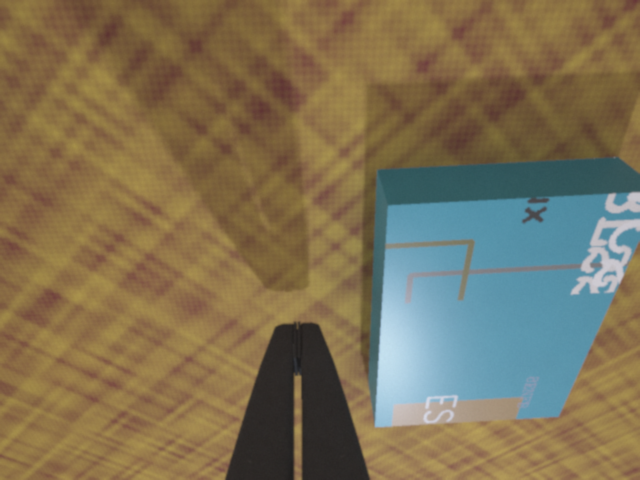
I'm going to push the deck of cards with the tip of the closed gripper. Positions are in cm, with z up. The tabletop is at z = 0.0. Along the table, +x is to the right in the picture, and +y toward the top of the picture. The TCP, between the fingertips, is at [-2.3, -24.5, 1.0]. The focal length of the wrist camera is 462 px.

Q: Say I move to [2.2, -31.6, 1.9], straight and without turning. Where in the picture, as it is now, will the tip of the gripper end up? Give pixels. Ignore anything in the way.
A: [419, 468]

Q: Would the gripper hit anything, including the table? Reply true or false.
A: true

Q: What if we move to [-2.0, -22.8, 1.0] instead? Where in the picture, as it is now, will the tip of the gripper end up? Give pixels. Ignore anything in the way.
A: [308, 287]

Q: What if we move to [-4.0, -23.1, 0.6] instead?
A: [241, 287]
